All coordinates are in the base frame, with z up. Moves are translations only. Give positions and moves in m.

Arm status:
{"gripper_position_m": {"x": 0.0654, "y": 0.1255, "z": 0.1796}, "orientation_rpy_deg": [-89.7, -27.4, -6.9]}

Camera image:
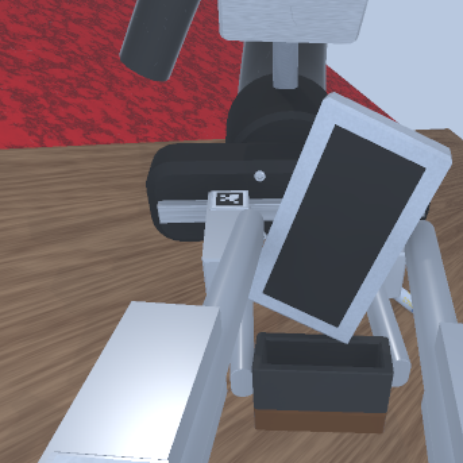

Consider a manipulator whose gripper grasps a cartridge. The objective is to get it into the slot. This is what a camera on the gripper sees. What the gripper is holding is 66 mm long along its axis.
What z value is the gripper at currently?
0.1796
